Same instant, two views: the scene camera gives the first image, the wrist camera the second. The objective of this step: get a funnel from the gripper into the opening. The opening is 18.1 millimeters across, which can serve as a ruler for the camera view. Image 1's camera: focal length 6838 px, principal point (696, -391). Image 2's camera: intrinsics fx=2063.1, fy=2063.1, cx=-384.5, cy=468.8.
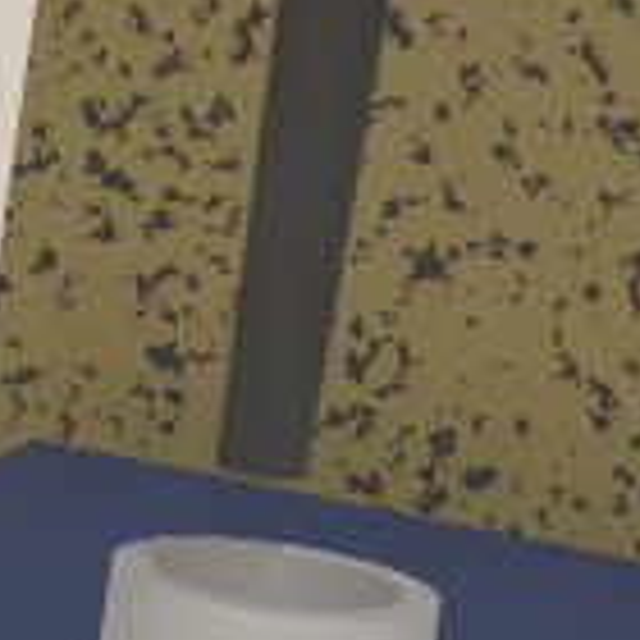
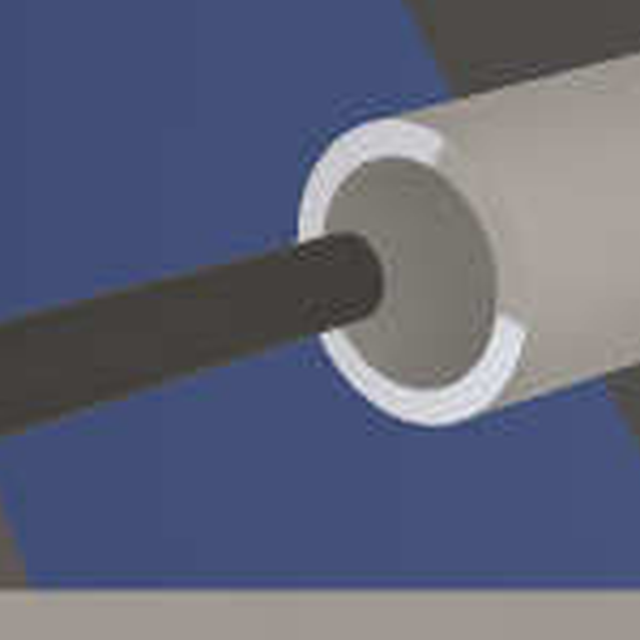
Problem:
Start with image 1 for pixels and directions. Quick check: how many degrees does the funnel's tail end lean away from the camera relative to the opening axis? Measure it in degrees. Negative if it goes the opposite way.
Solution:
0
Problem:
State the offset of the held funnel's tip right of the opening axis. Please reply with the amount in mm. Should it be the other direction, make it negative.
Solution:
-2.3
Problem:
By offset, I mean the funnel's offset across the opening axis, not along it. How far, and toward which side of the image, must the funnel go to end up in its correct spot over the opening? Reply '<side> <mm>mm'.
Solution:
right 2.3mm
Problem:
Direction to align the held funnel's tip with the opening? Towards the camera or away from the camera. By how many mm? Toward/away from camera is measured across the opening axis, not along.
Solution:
towards, 2.0 mm
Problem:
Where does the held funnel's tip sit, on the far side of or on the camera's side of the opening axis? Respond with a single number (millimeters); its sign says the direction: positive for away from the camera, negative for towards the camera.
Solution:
2.0
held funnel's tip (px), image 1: (261, 468)
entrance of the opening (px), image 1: (277, 577)
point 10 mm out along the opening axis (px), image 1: (297, 440)
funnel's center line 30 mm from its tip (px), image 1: (324, 56)
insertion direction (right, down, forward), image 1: [-0.15, 0.99, 0.06]
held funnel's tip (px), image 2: (351, 276)
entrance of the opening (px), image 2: (404, 274)
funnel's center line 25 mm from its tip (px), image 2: (66, 359)
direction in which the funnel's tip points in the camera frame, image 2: [0.90, -0.26, 0.34]
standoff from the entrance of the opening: 7.2 mm
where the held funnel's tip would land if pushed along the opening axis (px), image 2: (427, 254)
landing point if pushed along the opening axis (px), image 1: (246, 567)
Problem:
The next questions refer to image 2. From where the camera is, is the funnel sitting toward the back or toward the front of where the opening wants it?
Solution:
front
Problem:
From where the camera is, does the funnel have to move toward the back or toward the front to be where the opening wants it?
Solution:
back
